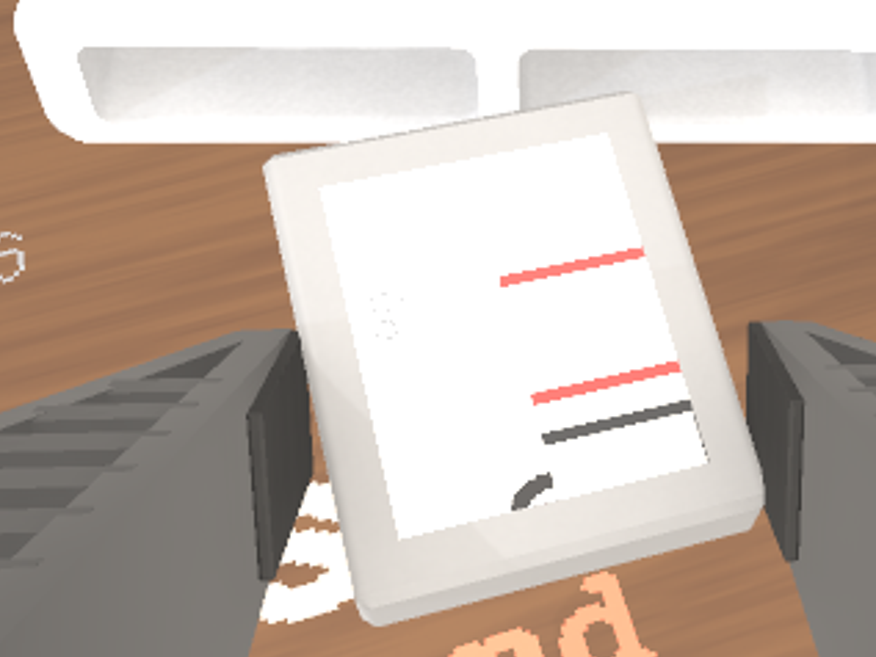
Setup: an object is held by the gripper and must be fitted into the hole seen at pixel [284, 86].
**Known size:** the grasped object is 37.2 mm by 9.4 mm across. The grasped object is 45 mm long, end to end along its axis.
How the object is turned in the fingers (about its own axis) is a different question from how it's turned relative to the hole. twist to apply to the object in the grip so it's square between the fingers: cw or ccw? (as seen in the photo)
ccw
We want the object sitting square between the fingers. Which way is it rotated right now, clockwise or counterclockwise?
Right now it's rotated clockwise, by 2°.
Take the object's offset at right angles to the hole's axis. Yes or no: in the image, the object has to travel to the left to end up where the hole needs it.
Yes
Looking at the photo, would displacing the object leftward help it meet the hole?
Yes
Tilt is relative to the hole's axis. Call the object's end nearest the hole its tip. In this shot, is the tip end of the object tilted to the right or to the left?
It's tilted to the left.
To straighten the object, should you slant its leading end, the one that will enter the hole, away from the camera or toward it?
away
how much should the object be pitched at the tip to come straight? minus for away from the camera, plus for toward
-13°
